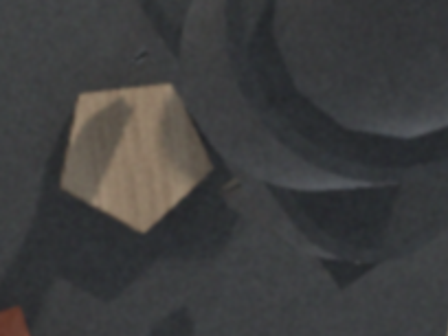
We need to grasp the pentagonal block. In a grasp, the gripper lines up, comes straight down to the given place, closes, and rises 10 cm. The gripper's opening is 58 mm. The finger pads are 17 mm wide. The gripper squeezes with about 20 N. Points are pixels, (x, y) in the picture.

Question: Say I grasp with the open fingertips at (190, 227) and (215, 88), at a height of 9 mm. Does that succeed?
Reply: No
